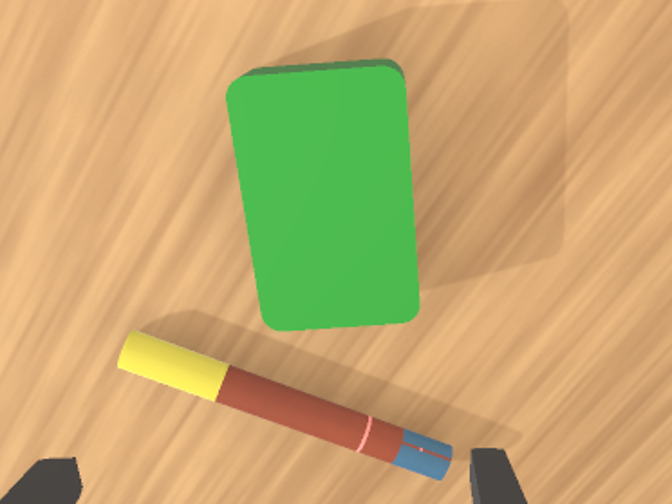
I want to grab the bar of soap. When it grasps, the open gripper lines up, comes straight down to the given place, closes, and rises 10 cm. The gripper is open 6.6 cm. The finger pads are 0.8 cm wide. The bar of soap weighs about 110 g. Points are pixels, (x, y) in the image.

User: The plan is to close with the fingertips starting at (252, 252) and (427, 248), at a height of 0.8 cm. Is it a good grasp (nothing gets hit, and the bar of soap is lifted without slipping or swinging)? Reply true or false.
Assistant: true
